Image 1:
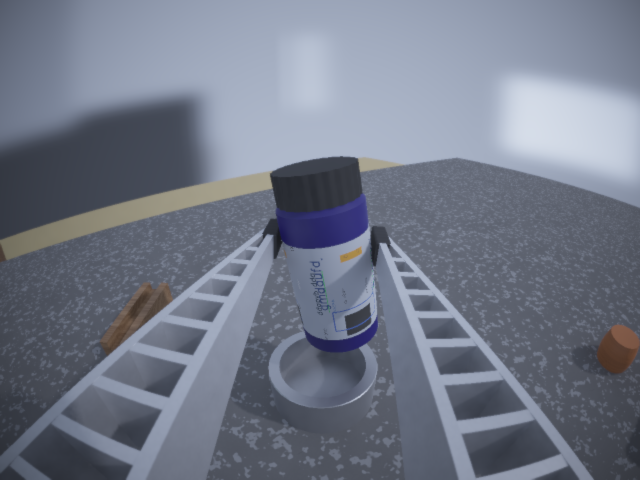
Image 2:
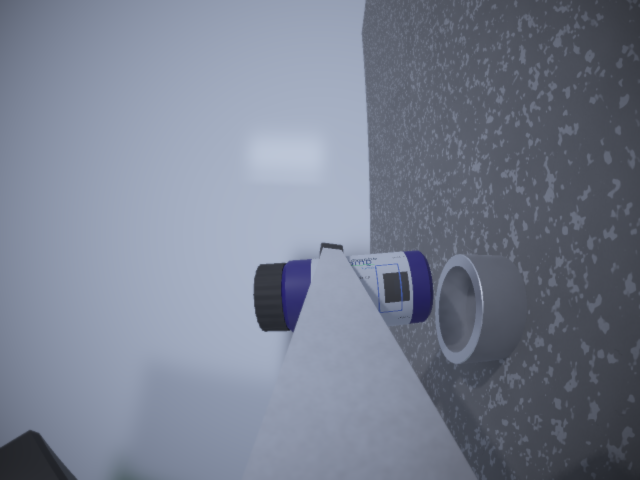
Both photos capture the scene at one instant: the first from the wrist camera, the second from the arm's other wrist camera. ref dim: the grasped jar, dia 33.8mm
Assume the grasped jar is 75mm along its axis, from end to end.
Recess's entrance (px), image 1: (322, 363)
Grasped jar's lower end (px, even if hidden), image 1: (341, 329)
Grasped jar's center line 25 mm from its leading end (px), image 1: (334, 285)
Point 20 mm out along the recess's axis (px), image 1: (321, 333)
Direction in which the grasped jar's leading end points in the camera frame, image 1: [0.16, 0.91, 0.38]
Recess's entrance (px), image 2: (454, 309)
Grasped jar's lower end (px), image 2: (423, 285)
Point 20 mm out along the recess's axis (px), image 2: (416, 309)
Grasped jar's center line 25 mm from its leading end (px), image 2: (371, 291)
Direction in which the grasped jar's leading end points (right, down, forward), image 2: [1.00, -0.08, -0.06]
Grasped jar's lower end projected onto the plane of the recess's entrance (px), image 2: (454, 286)
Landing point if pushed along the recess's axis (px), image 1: (341, 353)
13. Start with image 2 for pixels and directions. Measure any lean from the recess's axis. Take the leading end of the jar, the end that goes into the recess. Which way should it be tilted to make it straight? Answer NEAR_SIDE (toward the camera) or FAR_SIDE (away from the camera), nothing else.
FAR_SIDE
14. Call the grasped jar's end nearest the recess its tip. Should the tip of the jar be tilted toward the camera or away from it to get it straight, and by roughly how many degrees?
Away from the camera, 4°
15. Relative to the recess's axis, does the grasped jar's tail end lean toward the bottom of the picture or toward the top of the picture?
Down
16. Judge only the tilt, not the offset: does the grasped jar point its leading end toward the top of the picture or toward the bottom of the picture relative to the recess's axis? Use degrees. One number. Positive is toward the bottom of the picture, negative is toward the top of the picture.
-7
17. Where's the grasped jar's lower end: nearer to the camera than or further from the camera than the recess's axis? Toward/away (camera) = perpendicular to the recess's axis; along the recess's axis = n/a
Further
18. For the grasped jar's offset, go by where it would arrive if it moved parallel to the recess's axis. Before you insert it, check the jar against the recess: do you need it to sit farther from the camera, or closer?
Closer
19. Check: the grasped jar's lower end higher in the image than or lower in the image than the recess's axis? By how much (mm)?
11.1 mm higher
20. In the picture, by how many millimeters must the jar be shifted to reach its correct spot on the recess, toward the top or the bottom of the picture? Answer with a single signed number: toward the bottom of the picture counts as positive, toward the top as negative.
+11.1 mm
